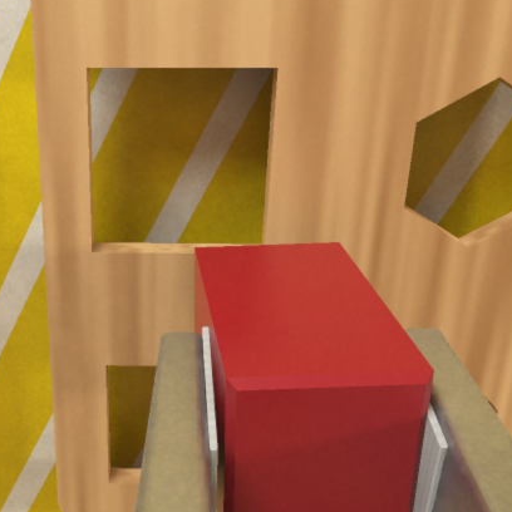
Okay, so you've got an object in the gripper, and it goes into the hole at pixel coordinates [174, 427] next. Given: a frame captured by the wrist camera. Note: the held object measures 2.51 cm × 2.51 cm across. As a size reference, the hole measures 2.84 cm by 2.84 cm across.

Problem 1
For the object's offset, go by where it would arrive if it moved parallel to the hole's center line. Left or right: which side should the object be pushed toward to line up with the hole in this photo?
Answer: left
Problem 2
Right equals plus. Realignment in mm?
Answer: -20 mm
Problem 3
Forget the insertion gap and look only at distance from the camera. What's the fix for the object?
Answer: Move it away from the camera.
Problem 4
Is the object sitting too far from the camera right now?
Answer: No
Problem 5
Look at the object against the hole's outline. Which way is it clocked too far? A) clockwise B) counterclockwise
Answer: B
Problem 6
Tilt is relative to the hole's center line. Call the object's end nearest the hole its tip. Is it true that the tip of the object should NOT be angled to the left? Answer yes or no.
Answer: yes
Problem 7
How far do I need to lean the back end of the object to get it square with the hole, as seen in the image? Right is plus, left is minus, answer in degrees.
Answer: -3°
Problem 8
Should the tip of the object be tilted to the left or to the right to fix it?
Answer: The tip should be tilted to the right.
